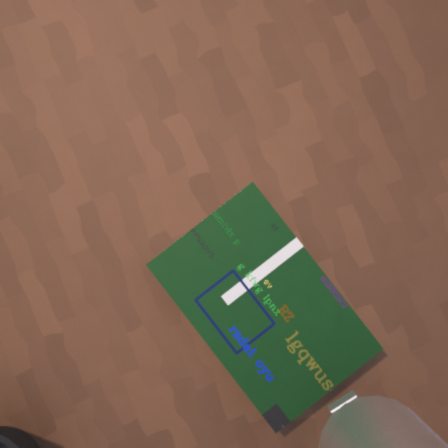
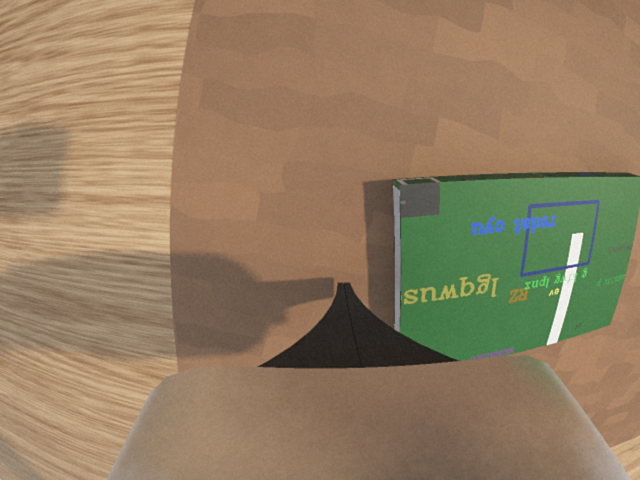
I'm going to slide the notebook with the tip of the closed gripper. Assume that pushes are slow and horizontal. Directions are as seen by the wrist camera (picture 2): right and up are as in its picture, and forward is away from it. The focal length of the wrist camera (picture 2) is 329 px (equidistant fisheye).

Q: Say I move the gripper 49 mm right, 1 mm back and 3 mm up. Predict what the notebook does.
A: It slides along with almost no turn.

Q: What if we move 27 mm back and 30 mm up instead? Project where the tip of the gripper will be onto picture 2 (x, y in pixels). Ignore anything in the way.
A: (349, 208)
